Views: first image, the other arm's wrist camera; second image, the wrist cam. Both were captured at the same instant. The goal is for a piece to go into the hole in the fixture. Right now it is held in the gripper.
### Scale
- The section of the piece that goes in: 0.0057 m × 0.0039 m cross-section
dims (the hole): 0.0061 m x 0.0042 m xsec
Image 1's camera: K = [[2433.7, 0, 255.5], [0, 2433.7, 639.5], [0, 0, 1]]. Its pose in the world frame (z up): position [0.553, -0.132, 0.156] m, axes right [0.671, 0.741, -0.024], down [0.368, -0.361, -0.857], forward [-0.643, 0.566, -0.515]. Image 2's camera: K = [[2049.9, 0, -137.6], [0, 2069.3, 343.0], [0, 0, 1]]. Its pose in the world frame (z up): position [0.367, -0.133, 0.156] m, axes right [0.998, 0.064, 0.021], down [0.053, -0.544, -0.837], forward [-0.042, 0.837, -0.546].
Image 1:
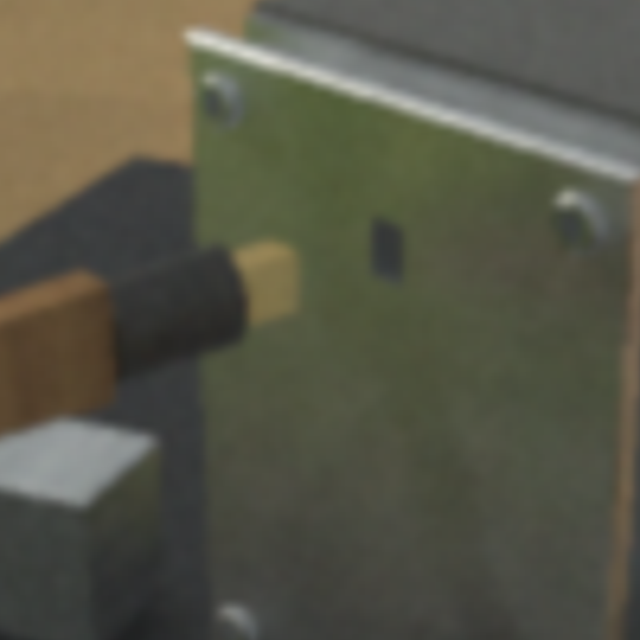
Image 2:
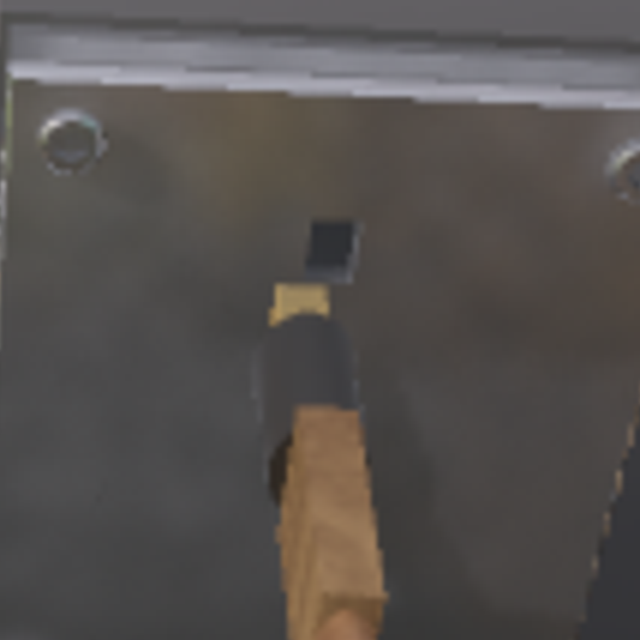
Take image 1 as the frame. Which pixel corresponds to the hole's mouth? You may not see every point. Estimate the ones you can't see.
(388, 252)
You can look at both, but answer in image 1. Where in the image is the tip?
(285, 274)
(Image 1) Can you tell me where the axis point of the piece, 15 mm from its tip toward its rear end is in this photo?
(159, 316)
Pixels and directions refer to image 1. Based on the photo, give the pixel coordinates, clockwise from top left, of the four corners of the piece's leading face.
(271, 240), (298, 251), (299, 308), (272, 297)
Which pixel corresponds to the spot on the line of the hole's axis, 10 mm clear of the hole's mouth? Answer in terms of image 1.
(311, 281)
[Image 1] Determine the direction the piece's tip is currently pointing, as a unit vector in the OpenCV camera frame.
[0.77, -0.34, 0.54]
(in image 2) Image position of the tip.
(296, 315)
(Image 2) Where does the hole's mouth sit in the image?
(332, 251)
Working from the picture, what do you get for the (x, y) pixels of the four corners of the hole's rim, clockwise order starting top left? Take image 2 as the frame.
(312, 218), (362, 221), (351, 283), (302, 280)
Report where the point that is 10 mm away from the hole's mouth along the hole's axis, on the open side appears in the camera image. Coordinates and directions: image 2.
(347, 314)
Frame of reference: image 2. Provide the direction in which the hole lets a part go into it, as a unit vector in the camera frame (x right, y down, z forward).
[0.06, -0.54, 0.84]
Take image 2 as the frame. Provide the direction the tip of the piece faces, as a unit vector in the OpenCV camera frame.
[0.11, -0.53, 0.84]
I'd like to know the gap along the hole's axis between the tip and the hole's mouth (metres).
0.0096
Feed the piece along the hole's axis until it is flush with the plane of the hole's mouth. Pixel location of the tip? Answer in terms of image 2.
(283, 255)
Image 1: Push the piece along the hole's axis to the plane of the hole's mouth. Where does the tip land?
(358, 247)
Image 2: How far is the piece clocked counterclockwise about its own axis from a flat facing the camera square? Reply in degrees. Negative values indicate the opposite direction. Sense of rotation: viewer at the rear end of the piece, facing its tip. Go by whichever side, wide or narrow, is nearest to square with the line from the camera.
-13
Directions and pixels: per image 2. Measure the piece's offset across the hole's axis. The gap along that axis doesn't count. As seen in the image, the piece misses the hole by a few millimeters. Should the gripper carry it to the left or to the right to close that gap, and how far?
To the right, 4.0 mm
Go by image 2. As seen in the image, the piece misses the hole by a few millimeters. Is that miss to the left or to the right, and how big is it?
To the left, 4.0 mm
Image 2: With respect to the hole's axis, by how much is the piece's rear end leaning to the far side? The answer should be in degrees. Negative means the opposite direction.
-1
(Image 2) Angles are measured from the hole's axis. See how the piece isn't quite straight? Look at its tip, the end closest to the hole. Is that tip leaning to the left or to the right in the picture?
Right
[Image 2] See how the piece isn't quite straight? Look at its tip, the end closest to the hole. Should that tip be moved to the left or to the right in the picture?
Left
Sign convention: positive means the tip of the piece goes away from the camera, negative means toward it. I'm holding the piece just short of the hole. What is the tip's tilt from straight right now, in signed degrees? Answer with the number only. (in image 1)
-2
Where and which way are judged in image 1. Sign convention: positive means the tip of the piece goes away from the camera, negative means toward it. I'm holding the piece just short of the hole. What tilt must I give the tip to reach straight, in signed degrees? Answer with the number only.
2
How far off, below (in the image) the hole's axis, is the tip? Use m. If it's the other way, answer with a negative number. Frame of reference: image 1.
-0.0015
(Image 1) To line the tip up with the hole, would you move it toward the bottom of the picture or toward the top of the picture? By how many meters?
0.0015 m down
